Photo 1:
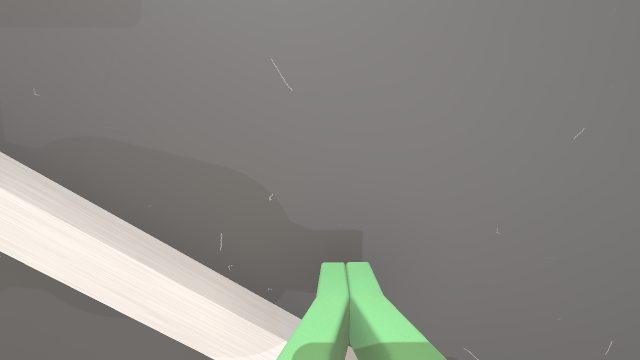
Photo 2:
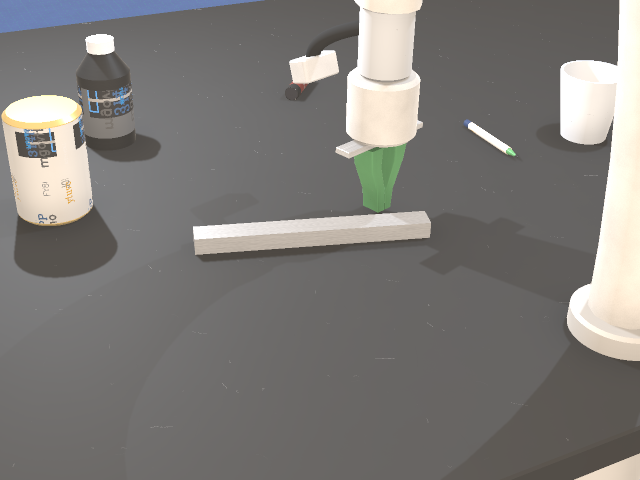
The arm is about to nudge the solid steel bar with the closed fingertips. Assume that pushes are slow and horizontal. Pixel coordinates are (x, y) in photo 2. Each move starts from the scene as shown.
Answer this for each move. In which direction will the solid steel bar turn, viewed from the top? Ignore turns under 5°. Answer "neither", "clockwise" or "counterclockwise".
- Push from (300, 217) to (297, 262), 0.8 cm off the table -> counterclockwise
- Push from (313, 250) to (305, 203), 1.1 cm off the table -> clockwise
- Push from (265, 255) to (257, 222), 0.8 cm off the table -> clockwise
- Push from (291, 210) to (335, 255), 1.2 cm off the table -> counterclockwise
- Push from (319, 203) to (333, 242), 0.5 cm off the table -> clockwise
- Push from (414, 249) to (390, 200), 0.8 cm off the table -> counterclockwise
